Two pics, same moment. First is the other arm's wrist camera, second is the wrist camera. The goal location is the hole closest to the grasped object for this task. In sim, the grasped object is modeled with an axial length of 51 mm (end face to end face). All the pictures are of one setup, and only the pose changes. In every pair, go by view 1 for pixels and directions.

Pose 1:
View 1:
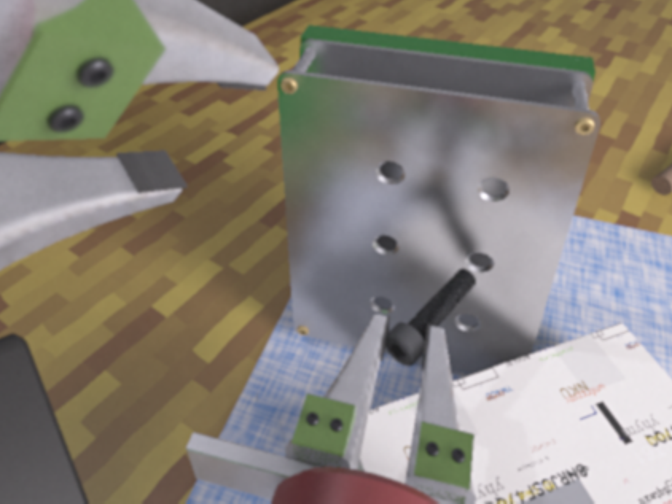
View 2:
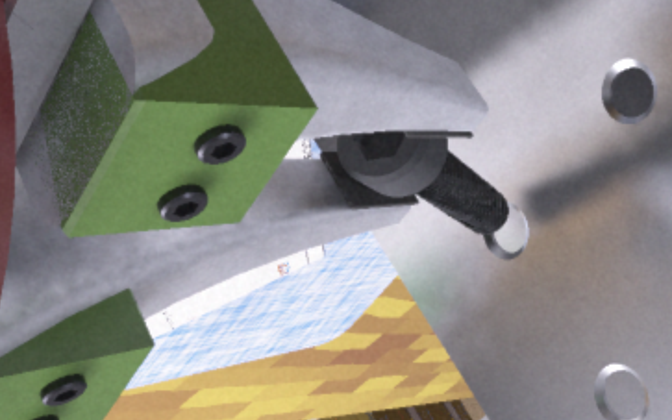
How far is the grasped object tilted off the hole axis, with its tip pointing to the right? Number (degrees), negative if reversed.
28.0
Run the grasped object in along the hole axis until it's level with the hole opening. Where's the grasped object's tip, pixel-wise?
(468, 263)

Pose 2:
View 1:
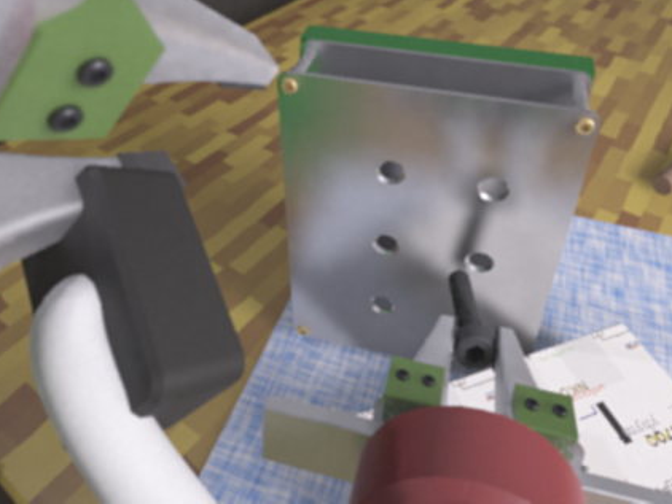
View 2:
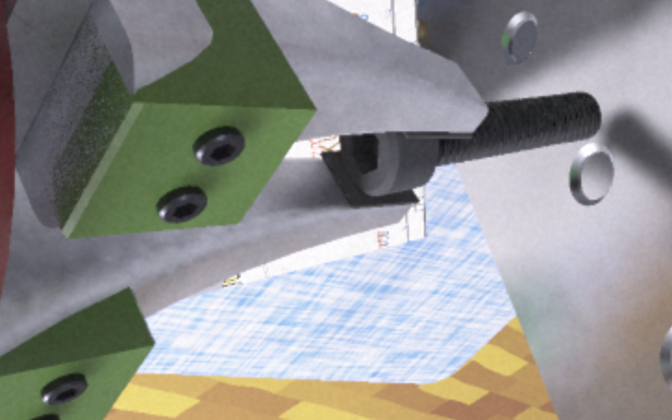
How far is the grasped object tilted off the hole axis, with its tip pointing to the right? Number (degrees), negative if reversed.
-11.3
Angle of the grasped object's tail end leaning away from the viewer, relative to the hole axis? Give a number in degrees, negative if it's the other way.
-15.2
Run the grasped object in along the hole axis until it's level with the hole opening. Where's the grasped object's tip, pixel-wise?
(459, 270)

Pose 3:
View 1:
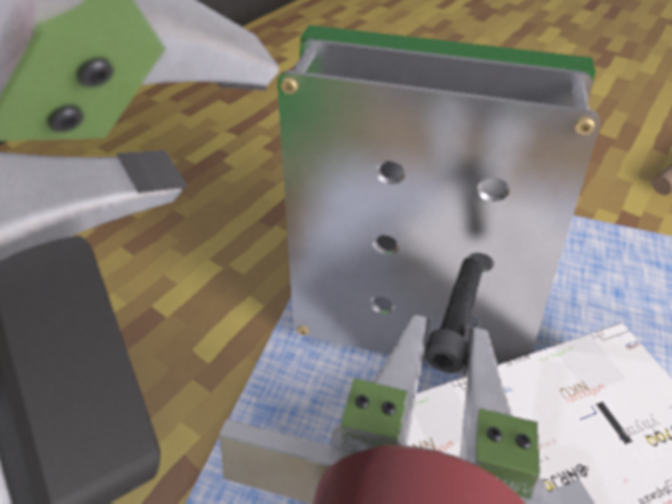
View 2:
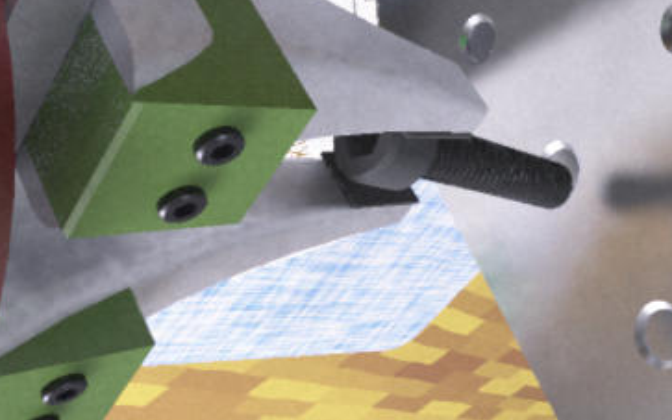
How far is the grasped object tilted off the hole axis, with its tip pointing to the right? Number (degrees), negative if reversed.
8.4
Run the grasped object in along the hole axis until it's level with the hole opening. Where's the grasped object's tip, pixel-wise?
(474, 248)

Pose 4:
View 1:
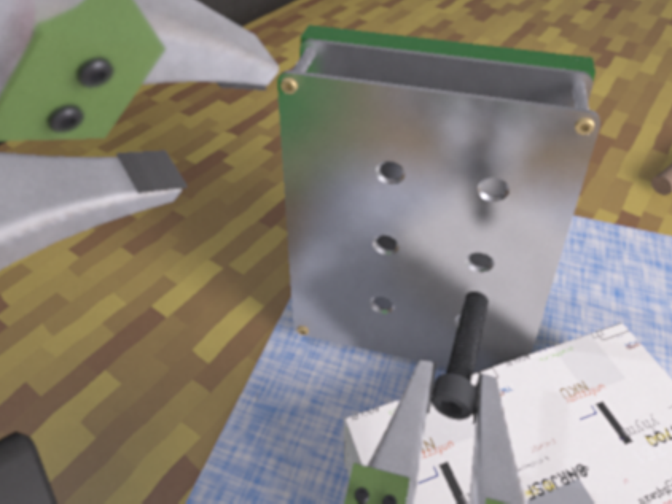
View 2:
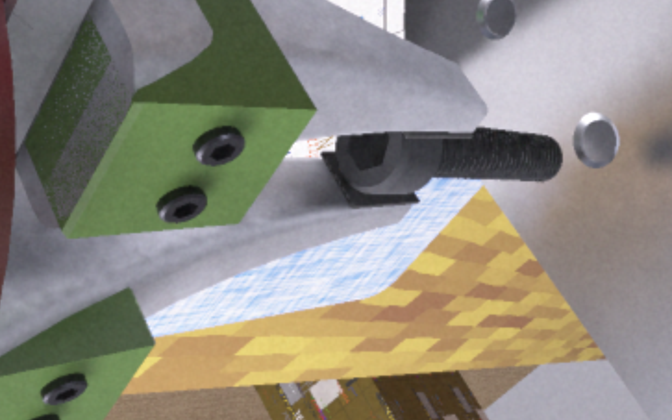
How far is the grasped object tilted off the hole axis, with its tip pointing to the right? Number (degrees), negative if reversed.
6.5
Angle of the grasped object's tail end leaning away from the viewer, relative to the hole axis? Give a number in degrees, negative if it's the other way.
0.0
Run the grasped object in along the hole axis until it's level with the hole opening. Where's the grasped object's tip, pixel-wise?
(480, 255)
